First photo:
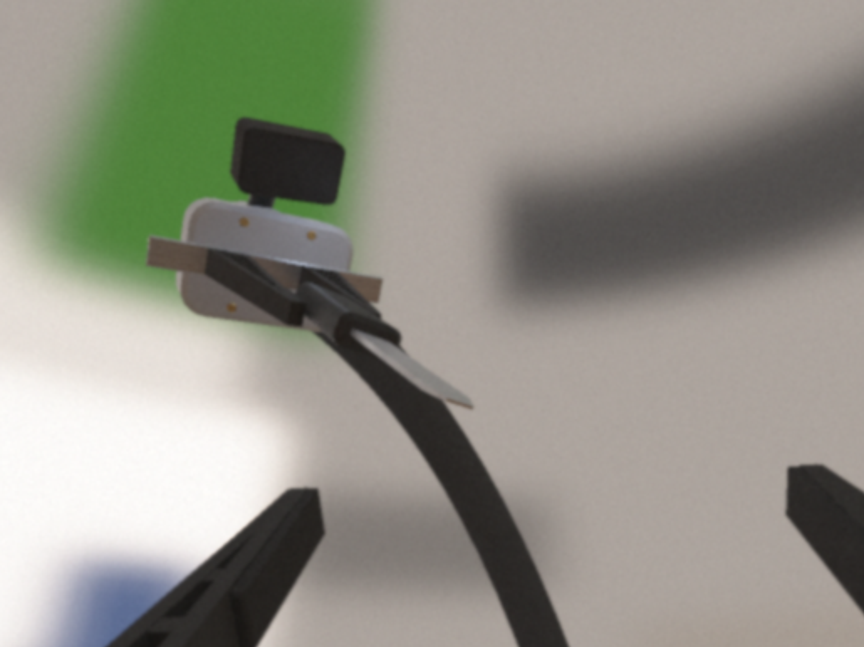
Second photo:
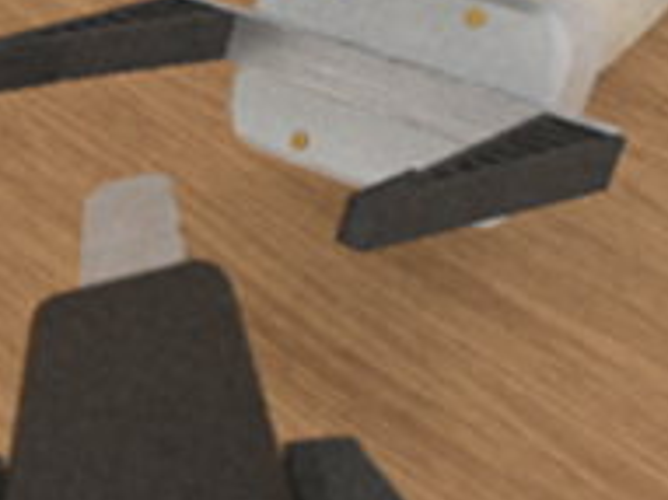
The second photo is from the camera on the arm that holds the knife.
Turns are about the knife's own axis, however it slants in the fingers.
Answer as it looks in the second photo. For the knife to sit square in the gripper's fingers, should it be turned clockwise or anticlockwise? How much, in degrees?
clockwise, 12°

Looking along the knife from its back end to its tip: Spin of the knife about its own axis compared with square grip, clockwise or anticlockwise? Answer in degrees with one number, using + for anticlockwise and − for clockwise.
+12

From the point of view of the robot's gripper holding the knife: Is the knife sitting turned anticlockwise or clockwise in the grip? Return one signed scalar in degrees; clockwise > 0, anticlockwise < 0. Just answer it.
-12

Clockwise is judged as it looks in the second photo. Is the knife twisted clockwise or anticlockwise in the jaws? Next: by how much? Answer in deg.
anticlockwise, 12°
